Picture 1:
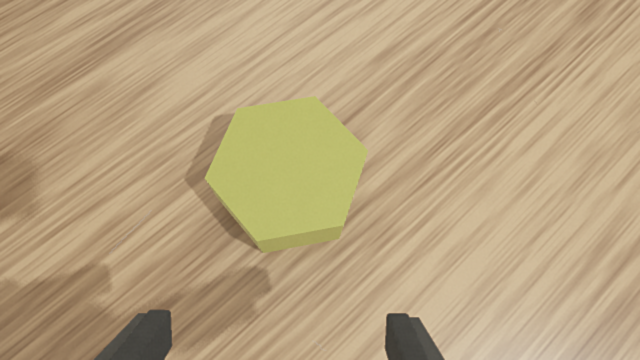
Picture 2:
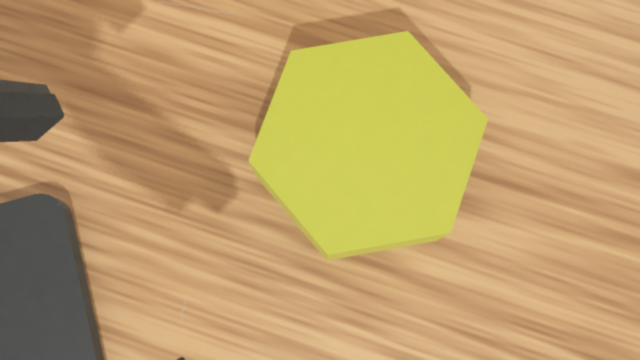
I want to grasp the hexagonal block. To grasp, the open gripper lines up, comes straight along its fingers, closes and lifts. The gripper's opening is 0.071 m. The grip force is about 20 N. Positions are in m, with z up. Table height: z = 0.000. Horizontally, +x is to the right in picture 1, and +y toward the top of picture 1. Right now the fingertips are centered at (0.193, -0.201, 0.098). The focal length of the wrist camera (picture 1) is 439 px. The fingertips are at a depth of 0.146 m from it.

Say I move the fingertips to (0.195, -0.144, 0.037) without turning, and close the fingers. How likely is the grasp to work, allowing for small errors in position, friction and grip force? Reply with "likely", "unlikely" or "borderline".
unlikely

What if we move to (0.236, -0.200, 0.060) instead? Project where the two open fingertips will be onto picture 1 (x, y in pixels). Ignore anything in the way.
(302, 328) and (471, 330)

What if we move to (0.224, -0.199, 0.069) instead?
(272, 324) and (450, 327)

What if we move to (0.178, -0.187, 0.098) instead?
(133, 284) and (340, 287)

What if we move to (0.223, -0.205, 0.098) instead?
(261, 343) and (475, 346)
